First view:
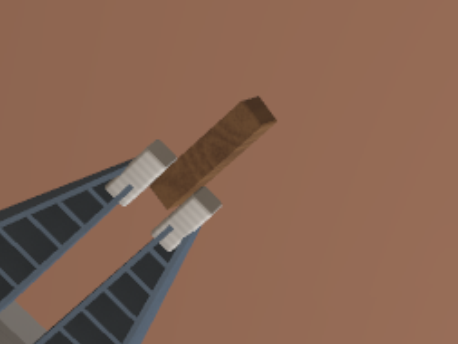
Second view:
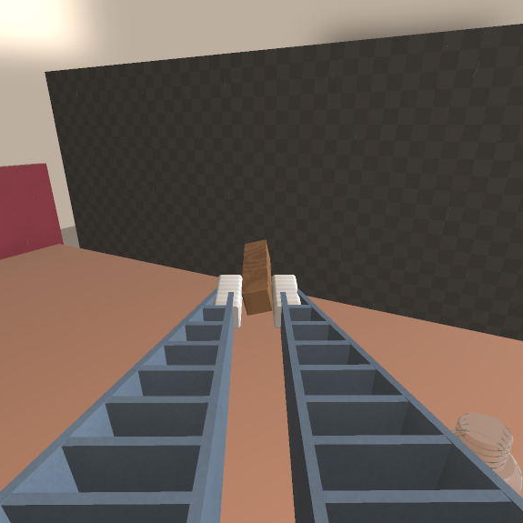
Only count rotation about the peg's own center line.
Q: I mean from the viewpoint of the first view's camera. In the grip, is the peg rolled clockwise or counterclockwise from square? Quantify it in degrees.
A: Clockwise, 13 degrees
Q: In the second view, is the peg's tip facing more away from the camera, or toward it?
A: Away
